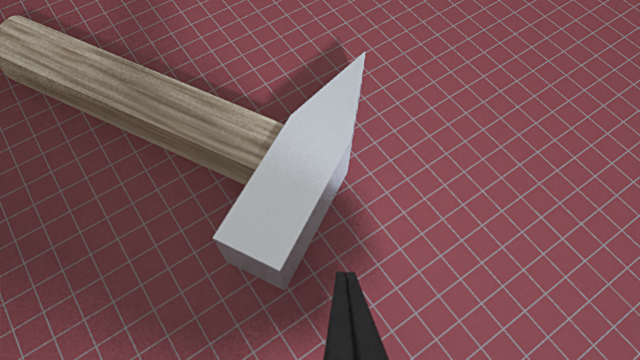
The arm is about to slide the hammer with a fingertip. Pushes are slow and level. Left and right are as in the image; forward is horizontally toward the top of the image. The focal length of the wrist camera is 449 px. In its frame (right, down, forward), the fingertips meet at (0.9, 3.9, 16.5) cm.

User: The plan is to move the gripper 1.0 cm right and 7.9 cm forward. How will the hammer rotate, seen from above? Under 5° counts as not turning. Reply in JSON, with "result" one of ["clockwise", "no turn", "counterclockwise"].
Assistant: {"result": "no turn"}

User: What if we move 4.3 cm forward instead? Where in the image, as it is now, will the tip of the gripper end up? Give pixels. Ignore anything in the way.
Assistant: (342, 182)
